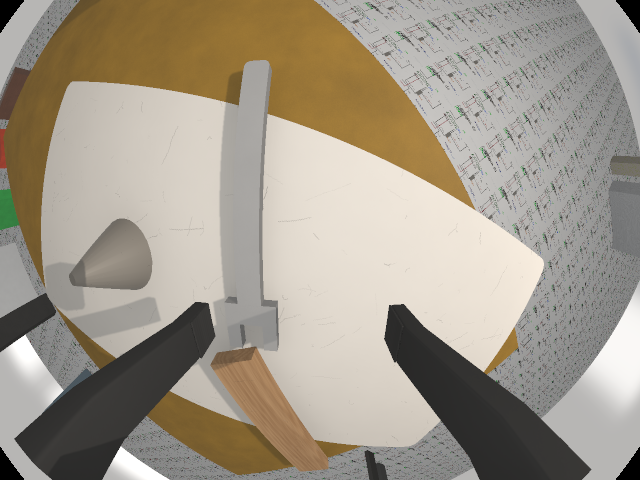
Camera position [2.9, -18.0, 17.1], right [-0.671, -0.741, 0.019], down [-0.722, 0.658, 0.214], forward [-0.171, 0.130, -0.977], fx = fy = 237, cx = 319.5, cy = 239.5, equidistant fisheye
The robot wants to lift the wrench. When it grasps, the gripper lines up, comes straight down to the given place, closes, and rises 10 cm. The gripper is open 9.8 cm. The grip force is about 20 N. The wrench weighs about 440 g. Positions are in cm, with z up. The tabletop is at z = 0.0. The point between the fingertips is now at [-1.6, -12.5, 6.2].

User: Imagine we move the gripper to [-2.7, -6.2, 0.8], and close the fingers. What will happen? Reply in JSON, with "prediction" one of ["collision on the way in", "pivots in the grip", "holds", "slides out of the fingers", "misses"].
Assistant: {"prediction": "pivots in the grip"}
